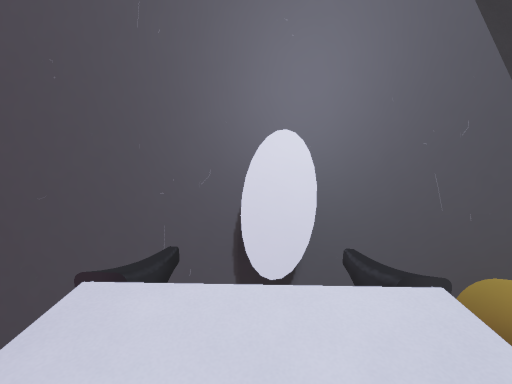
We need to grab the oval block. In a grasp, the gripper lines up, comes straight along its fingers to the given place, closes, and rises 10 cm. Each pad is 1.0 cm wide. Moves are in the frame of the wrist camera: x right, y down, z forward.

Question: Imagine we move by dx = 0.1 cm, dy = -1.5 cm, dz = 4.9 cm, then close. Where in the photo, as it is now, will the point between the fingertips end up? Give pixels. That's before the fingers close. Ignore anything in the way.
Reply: [260, 219]

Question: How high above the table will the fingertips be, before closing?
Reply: 0.6 cm

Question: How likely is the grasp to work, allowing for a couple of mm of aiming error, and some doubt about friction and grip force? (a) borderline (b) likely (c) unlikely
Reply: b
